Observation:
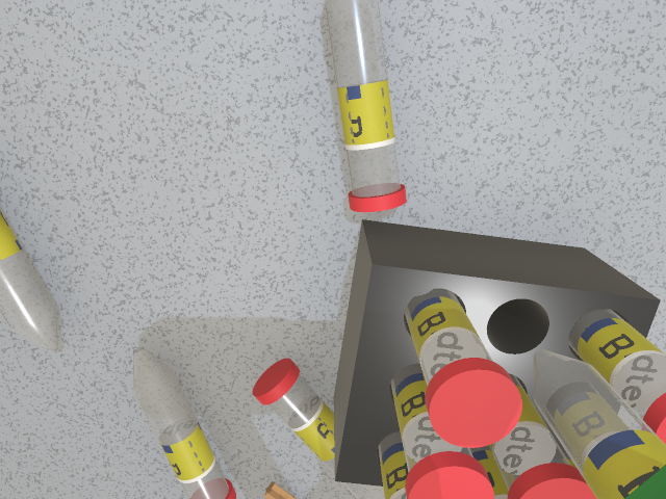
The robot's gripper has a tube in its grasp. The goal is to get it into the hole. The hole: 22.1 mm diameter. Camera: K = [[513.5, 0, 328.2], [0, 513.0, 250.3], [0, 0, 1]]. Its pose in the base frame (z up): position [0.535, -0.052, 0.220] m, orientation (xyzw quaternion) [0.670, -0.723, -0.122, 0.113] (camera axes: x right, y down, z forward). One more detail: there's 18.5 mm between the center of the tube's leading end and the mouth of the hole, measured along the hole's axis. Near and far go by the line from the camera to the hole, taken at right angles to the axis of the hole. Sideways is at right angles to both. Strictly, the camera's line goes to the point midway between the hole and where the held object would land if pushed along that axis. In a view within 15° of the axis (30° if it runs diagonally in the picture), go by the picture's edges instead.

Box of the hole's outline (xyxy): [486, 298, 549, 354]
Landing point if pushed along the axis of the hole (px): (520, 329)
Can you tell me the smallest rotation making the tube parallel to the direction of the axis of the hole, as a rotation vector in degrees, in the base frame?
[-2, 1, 0]
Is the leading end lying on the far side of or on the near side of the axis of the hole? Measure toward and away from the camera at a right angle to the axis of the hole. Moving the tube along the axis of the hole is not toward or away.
Far side
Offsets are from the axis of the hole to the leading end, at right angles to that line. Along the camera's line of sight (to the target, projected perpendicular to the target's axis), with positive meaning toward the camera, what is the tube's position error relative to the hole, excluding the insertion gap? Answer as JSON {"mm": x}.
{"mm": -1.4}
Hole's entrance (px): (517, 327)
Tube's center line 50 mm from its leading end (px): (632, 473)
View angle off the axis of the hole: 34°
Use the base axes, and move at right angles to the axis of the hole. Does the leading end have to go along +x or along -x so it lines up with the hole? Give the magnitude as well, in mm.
+x, 1.0 mm
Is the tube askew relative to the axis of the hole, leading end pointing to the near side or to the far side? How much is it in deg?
Near side, 2°
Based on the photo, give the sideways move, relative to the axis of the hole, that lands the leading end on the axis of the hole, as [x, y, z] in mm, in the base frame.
[1.0, 1.1, 0.0]
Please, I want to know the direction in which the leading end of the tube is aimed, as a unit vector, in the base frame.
[0.02, 0.03, -1.00]
